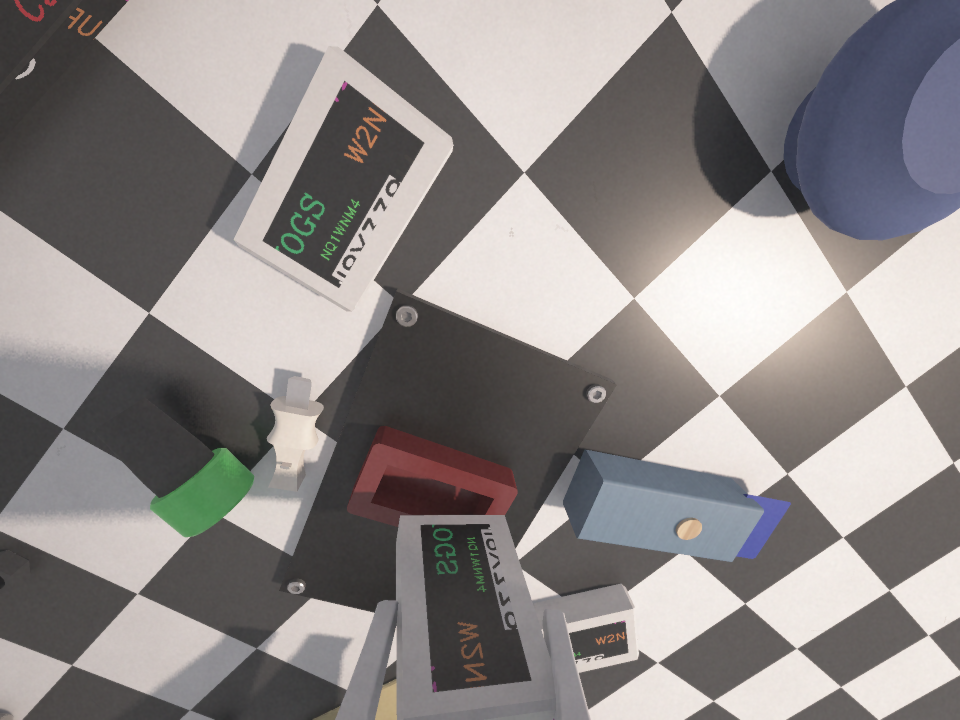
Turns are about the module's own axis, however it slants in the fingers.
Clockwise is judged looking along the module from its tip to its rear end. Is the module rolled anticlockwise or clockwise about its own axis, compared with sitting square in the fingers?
anticlockwise
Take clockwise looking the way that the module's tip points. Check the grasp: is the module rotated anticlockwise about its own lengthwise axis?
no
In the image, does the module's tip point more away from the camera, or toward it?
away
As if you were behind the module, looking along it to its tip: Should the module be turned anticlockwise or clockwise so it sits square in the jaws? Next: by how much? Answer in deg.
anticlockwise, 8.7°
